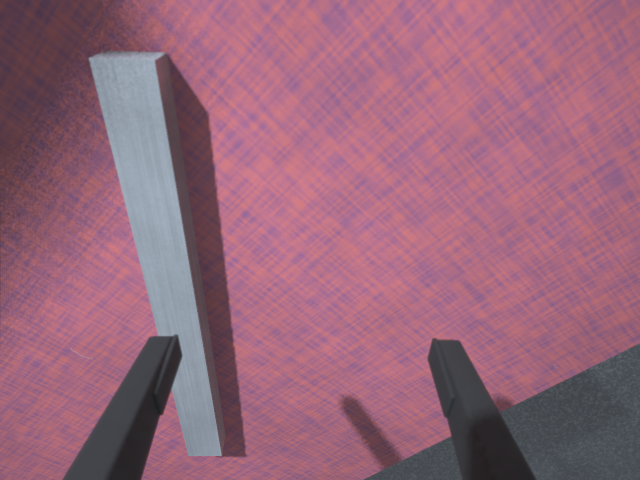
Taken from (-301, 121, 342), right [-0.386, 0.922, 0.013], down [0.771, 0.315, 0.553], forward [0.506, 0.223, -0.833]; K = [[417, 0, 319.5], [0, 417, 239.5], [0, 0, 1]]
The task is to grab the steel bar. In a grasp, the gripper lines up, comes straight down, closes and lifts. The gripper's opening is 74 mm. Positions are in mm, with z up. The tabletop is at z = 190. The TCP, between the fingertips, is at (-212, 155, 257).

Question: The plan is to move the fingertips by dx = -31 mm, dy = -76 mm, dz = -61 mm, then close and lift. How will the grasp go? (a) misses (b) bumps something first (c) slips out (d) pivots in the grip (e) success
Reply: d
